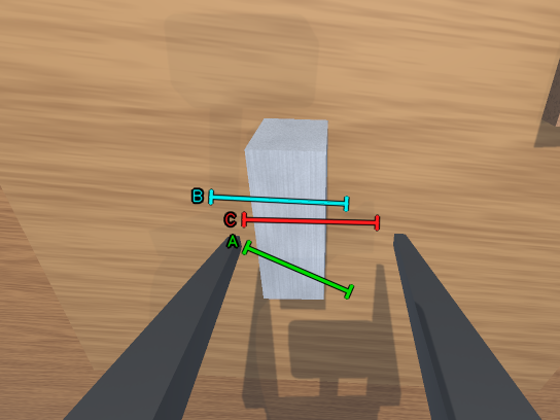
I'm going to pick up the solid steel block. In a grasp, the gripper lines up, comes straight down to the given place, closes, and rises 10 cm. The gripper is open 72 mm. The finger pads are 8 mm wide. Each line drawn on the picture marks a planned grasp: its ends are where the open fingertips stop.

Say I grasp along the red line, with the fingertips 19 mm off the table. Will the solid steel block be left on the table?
No.
